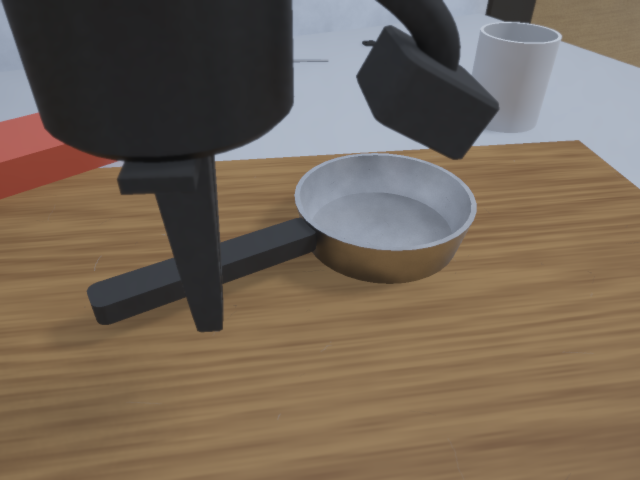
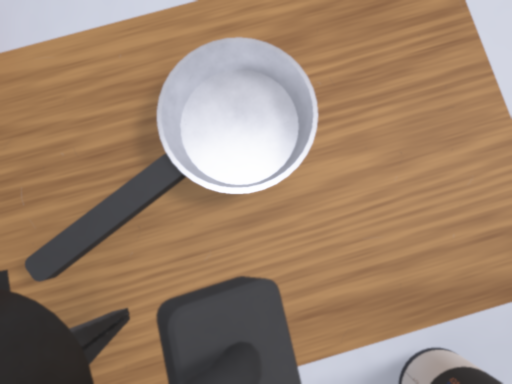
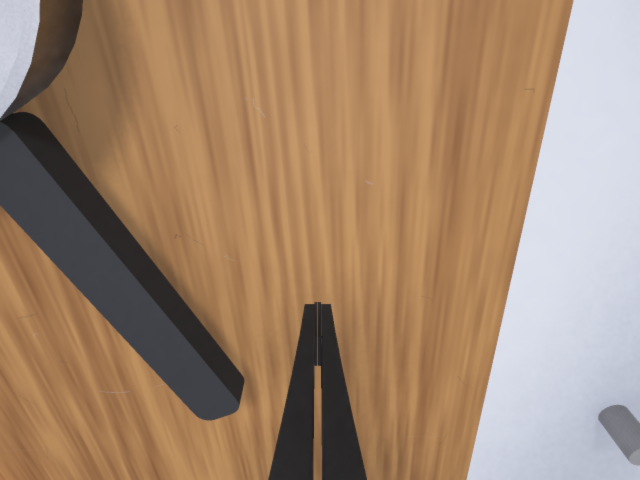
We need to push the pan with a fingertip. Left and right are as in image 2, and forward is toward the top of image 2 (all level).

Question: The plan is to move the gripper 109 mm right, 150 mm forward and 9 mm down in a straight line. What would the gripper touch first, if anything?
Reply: Nothing
